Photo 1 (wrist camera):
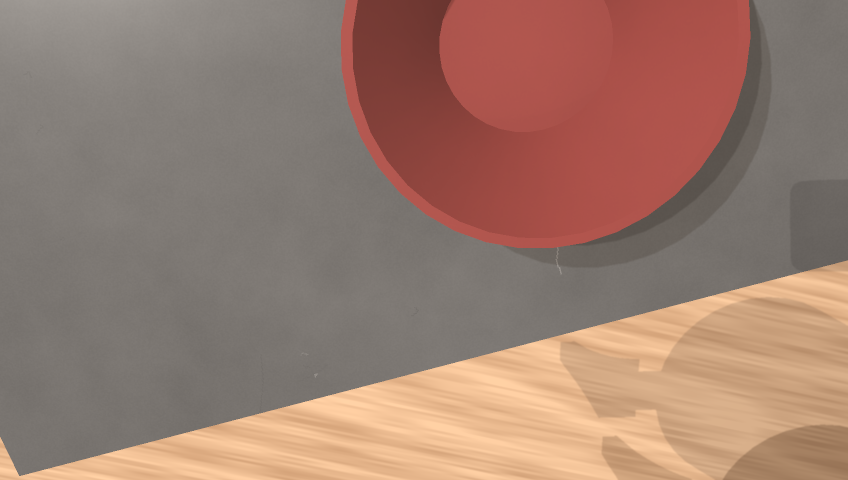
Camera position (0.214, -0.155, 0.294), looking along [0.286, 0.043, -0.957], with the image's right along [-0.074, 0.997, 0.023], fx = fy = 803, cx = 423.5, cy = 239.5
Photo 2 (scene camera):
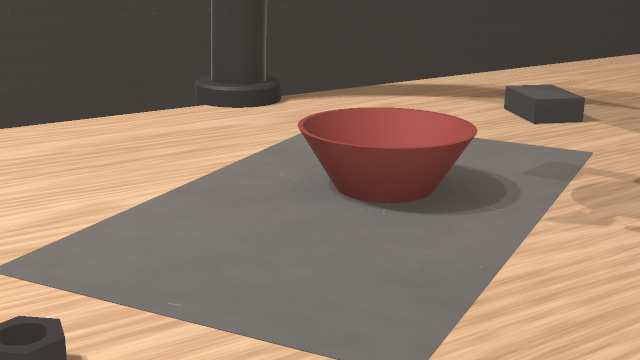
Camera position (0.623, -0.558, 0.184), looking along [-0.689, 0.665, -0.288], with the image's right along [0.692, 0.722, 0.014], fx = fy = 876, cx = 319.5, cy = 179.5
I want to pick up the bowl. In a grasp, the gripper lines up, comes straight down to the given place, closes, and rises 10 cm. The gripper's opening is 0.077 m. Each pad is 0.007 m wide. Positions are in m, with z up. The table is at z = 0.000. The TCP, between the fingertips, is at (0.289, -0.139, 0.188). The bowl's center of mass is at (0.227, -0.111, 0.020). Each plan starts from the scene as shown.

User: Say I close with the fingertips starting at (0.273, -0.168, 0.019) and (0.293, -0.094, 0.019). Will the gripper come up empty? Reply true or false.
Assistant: true

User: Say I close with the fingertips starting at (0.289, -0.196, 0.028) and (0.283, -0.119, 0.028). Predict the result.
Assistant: A finger hits the bowl on the way in.
